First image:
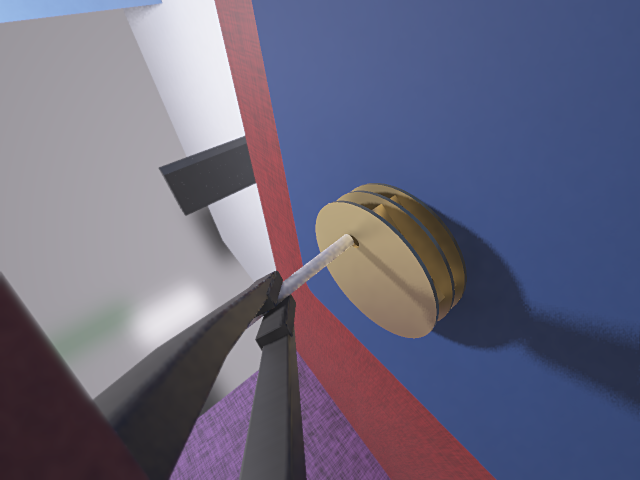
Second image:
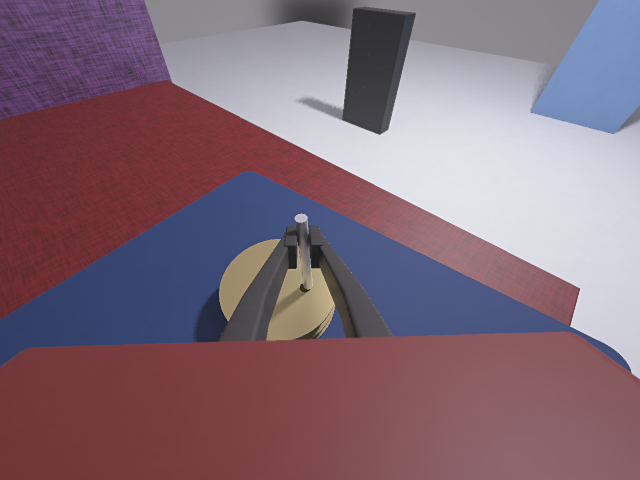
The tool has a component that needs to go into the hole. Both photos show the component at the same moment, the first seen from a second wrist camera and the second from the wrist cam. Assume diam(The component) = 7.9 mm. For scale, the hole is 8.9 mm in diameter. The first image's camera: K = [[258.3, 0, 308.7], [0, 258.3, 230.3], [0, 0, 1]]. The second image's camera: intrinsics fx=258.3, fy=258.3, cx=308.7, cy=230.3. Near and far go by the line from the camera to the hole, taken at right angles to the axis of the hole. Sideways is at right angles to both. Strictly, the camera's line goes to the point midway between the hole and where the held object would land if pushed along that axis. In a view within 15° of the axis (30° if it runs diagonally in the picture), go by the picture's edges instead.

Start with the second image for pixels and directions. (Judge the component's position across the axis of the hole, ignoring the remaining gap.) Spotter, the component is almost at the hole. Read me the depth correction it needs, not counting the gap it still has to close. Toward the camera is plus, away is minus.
+1.5 mm
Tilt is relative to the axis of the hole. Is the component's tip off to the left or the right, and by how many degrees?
The right, 3.4°
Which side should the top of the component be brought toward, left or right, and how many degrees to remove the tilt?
Right, 3.4°
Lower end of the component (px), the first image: (349,239)
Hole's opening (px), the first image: (353,242)
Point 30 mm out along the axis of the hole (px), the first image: (316,268)
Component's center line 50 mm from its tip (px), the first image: (284,289)
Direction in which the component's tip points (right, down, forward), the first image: [0.75, -0.53, 0.39]
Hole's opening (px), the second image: (304,287)
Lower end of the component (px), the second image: (308,285)
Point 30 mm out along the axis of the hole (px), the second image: (304,266)
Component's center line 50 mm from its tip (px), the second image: (304,246)
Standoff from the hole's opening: 0.0013 m
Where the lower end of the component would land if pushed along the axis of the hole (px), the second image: (308,286)
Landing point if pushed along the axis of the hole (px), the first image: (350,238)
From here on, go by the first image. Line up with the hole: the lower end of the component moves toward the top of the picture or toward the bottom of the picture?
Down
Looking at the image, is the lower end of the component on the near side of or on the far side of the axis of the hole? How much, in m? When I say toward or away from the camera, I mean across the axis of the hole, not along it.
Far side, 0.0007 m
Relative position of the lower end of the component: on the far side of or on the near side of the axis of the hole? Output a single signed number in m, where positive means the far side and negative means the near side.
0.0007
